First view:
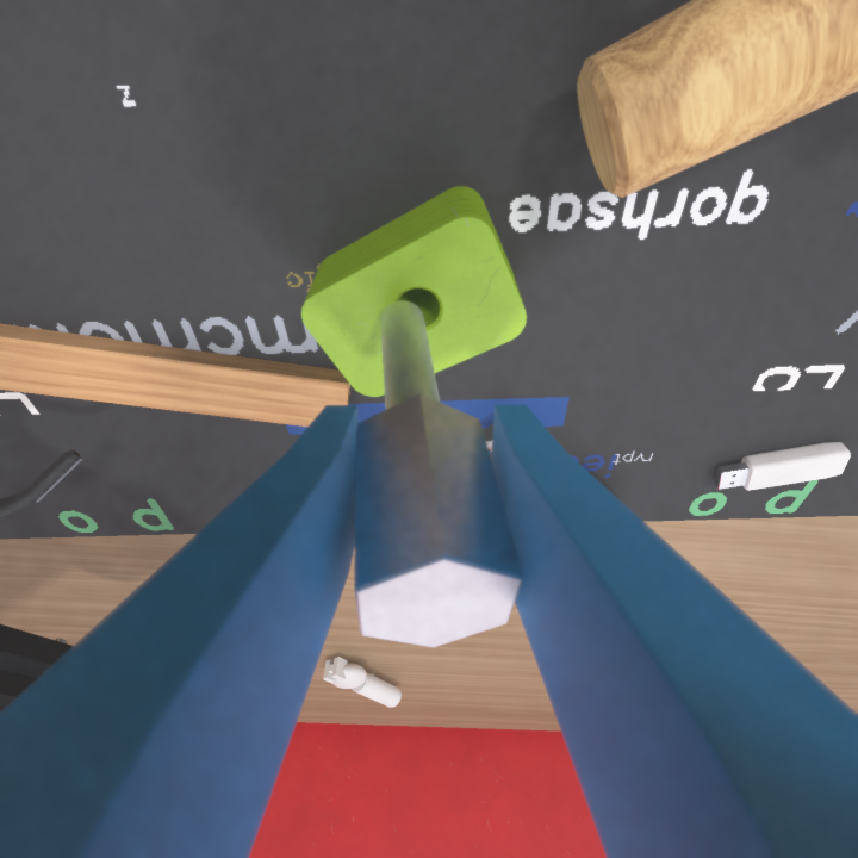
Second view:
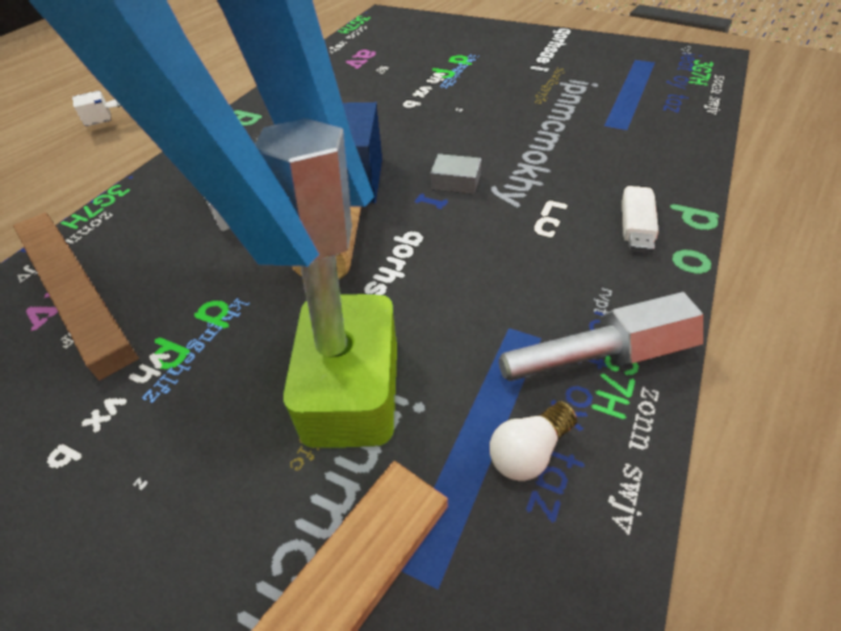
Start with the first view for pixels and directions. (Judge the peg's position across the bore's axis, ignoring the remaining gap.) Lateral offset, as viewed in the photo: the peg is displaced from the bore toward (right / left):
Left
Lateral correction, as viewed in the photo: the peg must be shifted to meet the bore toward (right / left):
Right
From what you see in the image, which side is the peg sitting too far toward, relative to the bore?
The left
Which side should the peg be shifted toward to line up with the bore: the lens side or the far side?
the lens side
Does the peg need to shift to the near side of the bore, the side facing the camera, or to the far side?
near
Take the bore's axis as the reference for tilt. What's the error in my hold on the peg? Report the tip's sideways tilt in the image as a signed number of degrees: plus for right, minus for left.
-6°
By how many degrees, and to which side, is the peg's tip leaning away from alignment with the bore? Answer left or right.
6 degrees, left
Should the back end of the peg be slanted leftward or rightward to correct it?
It should be slanted leftward.
